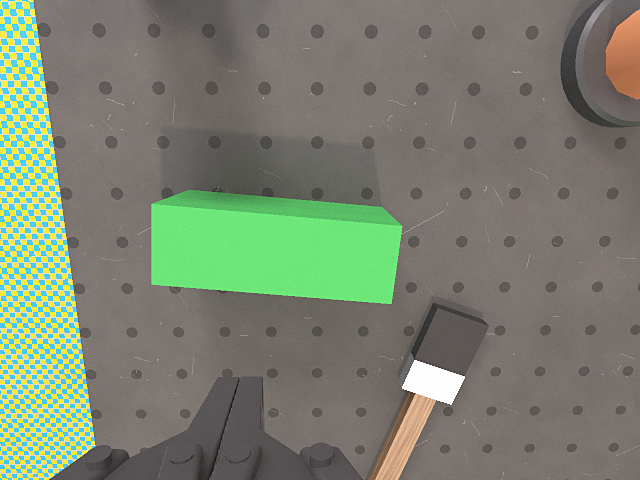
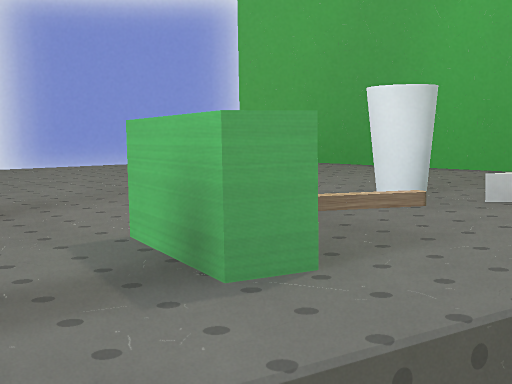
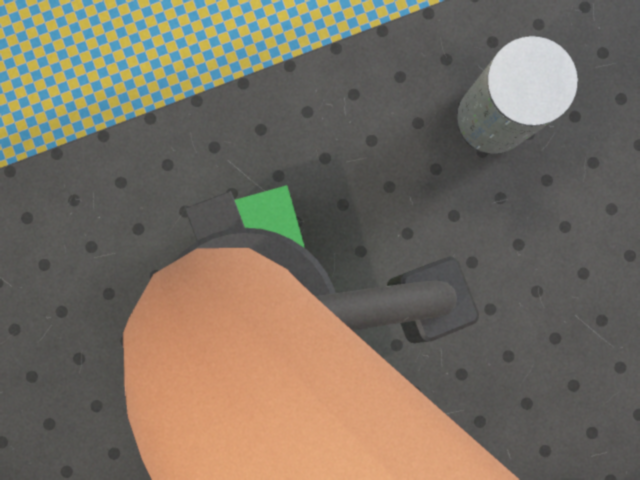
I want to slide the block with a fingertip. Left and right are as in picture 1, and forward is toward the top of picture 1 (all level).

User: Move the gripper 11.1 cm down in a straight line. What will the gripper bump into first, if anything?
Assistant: Nothing
